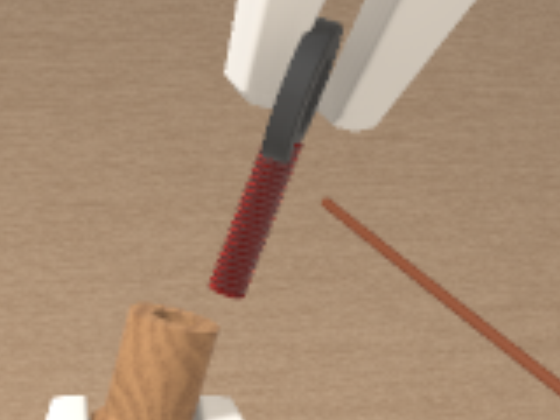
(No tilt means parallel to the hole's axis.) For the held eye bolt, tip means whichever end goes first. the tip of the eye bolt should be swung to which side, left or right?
right

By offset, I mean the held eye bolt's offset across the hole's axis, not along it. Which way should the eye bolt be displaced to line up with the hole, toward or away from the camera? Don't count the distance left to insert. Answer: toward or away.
away

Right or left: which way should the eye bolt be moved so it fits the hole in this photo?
left

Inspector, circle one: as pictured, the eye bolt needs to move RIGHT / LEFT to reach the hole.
Left

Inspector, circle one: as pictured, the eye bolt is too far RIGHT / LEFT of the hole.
Right
